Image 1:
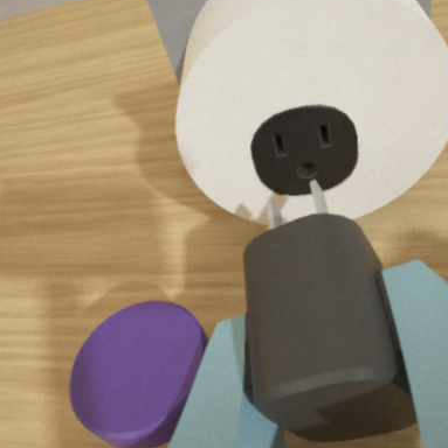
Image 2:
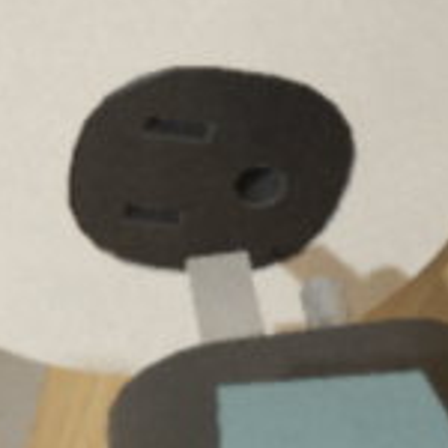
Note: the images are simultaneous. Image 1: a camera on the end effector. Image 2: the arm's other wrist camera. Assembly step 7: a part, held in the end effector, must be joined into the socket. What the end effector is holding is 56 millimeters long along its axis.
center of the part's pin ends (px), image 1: (302, 207)
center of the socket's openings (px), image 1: (304, 155)
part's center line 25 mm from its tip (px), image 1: (317, 283)
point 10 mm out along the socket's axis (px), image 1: (308, 177)
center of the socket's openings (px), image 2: (209, 180)
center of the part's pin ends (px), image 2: (265, 296)
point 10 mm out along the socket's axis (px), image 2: (215, 238)
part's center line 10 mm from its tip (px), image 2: (282, 362)
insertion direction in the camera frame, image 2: [0.02, -0.74, 0.68]
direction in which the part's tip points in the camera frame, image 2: [-0.04, -0.72, 0.70]
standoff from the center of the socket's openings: 15.0 mm
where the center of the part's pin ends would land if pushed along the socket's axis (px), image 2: (252, 206)
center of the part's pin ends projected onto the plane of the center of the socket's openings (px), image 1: (297, 172)
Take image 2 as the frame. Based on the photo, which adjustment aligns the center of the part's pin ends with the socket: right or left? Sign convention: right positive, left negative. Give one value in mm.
-4.5
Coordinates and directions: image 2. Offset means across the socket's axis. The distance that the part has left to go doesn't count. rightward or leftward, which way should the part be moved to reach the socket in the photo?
leftward
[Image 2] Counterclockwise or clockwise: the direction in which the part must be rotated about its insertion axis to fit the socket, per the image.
clockwise
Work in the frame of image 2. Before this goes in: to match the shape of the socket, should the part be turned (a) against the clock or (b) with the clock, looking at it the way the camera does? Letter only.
b
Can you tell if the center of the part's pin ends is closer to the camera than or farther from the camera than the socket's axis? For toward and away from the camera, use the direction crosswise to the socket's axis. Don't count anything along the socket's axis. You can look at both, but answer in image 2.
farther
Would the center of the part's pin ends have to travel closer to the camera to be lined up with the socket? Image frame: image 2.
yes
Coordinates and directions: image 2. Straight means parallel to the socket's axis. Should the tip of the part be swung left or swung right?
It should be swung right.
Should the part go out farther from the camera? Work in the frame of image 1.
No
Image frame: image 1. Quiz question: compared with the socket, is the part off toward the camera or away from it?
Away from it
